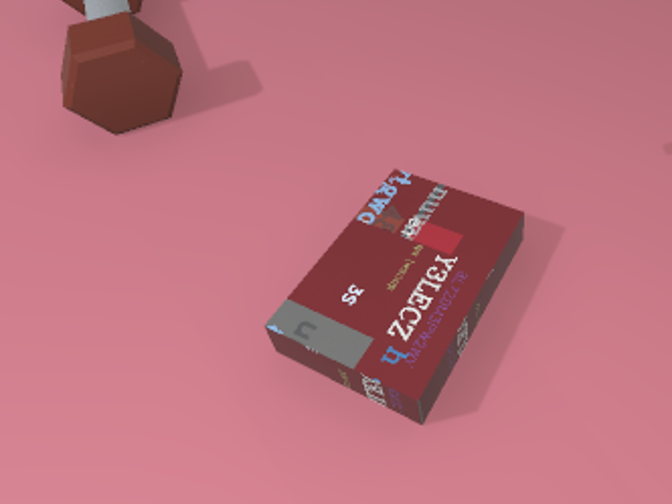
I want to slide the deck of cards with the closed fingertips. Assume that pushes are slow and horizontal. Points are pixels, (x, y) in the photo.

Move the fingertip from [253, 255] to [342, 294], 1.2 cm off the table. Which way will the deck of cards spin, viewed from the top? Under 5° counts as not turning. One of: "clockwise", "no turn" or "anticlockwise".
anticlockwise
